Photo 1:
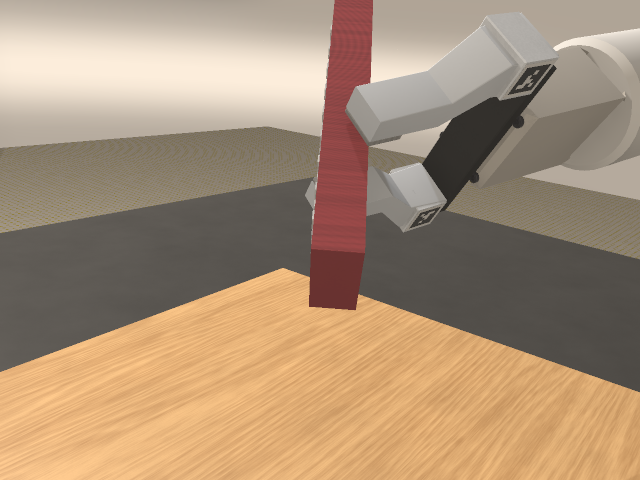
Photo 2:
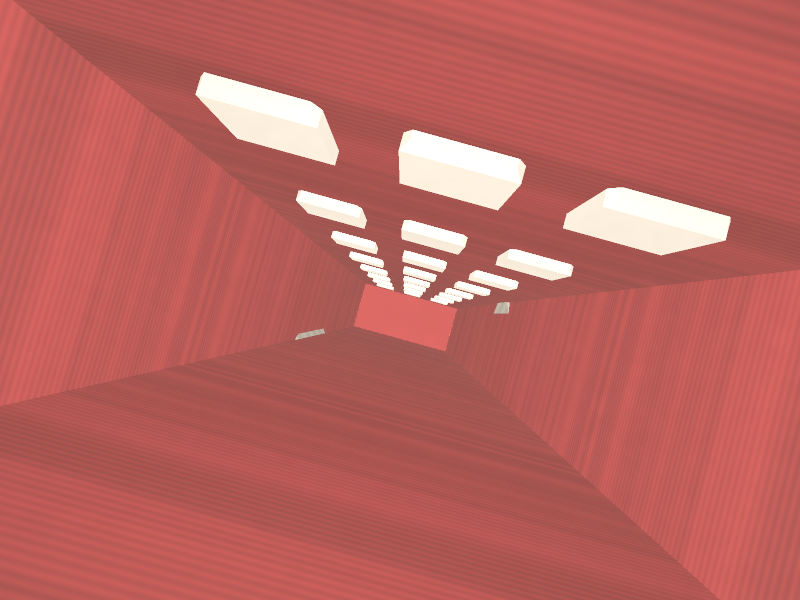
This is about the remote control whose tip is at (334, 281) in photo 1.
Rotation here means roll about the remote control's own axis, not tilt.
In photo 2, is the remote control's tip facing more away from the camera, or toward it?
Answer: Away
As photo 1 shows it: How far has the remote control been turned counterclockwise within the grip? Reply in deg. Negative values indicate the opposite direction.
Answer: +15
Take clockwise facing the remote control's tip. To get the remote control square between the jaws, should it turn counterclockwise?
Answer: No
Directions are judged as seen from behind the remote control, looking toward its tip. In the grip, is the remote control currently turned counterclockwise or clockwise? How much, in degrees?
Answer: Clockwise, 15°
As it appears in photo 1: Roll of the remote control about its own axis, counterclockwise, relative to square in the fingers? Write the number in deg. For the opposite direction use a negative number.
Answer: +15
